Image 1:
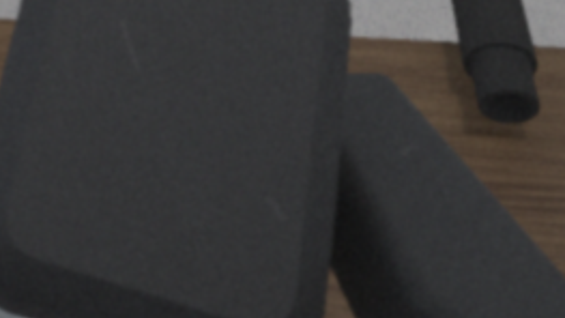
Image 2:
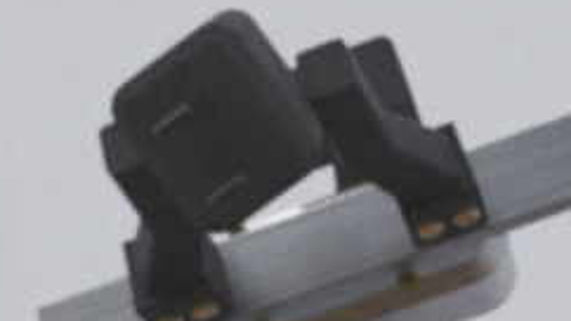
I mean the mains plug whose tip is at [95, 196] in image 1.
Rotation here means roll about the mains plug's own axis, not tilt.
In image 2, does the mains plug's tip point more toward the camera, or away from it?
Toward
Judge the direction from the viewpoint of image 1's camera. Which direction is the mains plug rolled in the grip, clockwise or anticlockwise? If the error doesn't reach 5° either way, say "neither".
Clockwise
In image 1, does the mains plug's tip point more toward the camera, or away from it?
Away
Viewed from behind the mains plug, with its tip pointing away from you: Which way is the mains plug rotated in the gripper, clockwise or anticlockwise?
Clockwise
